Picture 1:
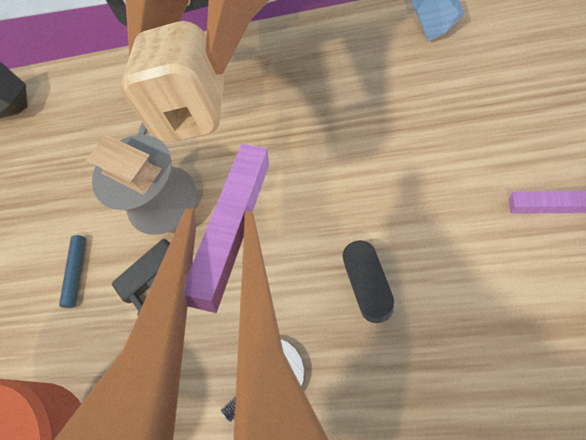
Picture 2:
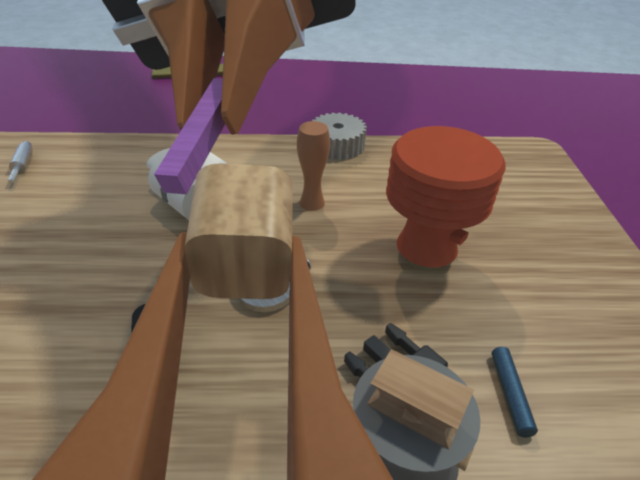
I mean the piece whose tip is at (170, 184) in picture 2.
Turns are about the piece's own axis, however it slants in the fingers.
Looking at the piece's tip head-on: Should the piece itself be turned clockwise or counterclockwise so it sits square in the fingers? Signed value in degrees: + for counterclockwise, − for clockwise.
7
